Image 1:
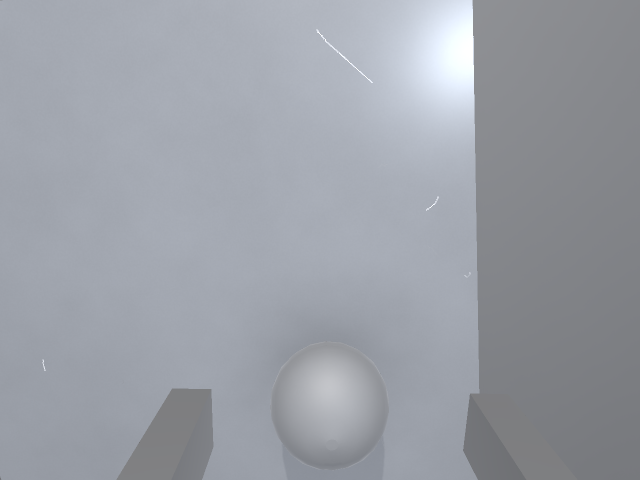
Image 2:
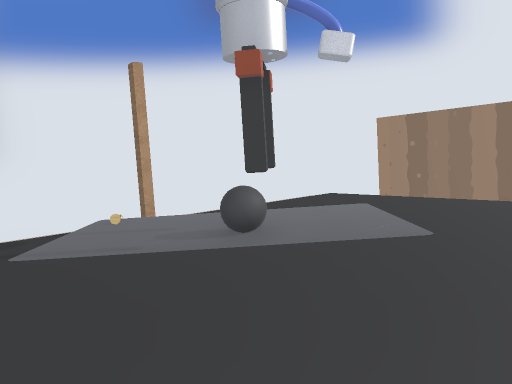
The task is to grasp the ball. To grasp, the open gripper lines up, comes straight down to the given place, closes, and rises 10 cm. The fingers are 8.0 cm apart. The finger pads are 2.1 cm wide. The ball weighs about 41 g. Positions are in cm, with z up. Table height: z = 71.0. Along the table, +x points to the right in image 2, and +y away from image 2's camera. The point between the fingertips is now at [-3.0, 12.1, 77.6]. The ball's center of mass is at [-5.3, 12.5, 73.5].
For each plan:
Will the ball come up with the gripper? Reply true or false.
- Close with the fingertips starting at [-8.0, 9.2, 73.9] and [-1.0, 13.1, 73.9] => true
